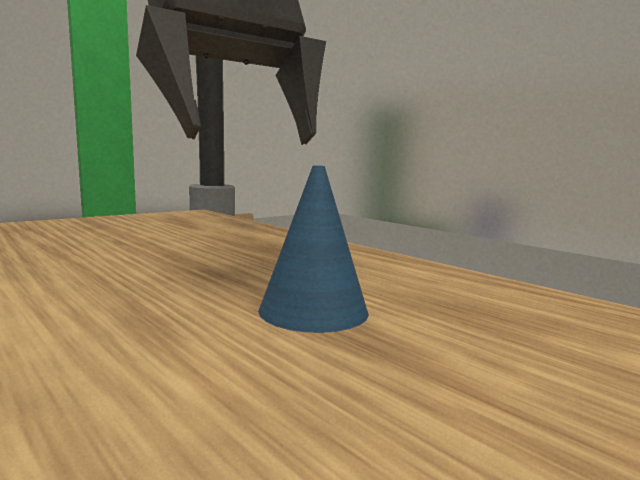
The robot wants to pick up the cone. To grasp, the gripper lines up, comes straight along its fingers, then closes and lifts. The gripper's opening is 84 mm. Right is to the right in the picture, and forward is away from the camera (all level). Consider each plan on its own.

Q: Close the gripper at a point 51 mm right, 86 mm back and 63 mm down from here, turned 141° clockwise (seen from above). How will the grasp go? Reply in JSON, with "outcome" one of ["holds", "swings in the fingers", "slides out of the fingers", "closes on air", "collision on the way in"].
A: {"outcome": "holds"}

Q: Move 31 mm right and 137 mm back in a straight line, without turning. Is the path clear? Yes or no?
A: Yes

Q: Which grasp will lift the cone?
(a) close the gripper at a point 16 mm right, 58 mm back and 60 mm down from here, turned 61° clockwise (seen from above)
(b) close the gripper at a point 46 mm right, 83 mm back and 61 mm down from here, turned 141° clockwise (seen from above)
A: (b)

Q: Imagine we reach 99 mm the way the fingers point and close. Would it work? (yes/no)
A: no

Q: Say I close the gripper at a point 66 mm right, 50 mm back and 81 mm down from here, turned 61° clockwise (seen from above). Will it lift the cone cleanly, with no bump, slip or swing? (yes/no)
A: no

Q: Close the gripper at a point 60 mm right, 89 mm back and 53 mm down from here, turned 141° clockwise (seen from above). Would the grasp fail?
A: Yes.

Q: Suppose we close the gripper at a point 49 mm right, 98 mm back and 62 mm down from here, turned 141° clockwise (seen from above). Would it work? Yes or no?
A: Yes

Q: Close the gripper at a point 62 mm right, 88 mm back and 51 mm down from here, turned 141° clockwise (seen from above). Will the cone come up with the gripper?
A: No.

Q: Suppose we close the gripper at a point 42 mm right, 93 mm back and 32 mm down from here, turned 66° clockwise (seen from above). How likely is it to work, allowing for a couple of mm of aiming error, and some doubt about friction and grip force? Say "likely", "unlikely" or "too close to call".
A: too close to call

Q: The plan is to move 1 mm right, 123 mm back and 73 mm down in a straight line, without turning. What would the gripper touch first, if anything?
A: The cone
